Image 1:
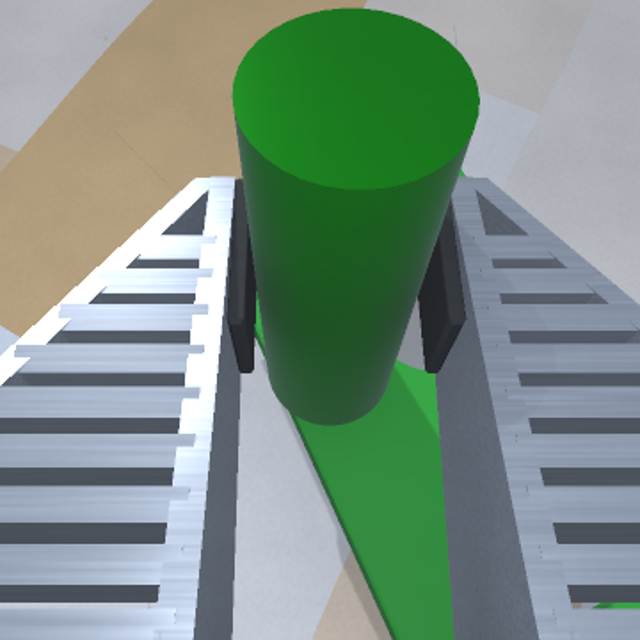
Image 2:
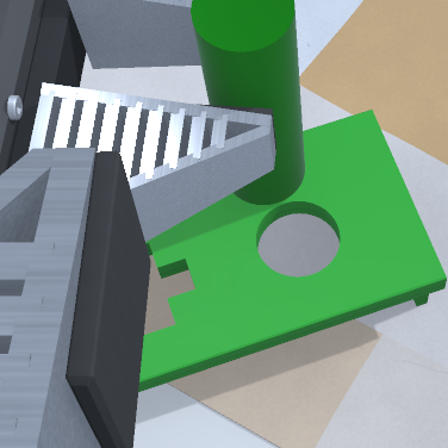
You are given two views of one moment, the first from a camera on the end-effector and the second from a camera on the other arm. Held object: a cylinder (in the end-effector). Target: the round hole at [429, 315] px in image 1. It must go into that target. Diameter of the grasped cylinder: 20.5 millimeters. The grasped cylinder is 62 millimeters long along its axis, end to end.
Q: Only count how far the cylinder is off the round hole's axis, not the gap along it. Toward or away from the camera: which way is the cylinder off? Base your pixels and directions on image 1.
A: Toward the camera
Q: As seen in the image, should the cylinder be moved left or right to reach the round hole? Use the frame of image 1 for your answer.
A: Right
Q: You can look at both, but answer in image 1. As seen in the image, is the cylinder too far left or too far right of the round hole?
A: Too far left
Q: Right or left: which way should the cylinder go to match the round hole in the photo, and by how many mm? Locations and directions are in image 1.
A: Right, 14 mm
